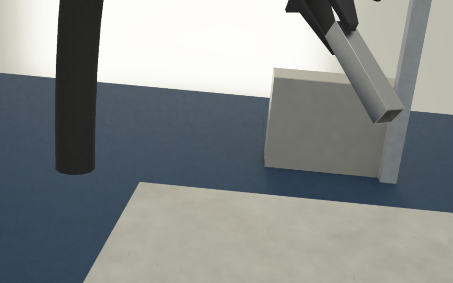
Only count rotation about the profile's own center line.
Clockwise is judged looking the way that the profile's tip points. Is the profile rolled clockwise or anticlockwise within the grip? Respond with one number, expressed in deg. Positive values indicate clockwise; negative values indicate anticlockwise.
-9

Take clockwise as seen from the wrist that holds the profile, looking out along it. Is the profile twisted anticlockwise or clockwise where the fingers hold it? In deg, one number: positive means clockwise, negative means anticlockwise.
-9

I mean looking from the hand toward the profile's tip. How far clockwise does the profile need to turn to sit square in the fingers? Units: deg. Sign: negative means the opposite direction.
9
